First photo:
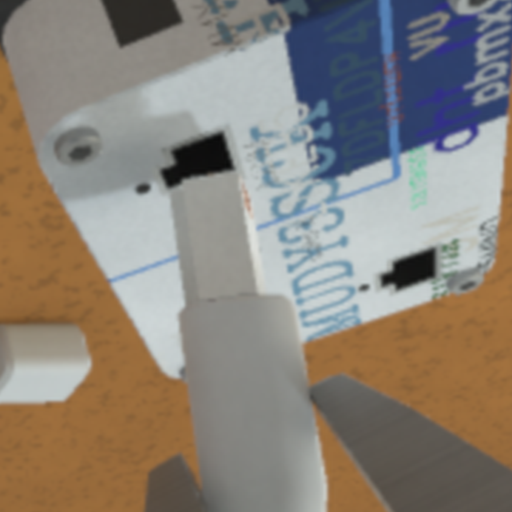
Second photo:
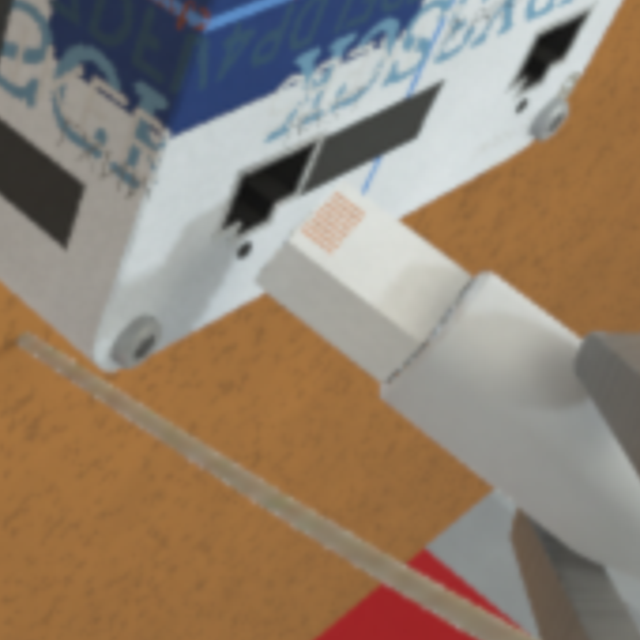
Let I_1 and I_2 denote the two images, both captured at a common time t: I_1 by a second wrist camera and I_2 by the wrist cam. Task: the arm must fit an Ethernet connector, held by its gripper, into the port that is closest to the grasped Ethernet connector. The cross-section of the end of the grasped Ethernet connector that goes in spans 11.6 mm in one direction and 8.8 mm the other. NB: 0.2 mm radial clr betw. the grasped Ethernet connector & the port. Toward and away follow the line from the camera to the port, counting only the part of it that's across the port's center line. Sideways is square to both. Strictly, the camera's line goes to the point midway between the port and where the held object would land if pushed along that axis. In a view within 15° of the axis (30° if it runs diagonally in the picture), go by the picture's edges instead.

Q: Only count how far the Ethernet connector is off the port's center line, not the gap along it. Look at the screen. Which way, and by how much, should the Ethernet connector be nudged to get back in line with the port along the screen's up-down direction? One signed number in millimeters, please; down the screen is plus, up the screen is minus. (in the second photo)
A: -1.9 mm
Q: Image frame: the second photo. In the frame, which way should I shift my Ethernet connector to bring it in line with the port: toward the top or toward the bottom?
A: top
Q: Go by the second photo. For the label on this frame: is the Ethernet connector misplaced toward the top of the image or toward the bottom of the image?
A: Bottom
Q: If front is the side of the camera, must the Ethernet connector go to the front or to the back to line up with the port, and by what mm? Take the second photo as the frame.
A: To the back, 2.7 mm.
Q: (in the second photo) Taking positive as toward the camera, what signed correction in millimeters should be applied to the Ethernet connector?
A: -2.7 mm
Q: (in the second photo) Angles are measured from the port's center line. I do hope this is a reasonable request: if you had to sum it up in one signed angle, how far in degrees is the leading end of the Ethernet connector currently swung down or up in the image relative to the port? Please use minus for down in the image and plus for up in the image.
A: +2°
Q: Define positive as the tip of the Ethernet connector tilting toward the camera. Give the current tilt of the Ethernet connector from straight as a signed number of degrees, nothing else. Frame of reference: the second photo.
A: 18
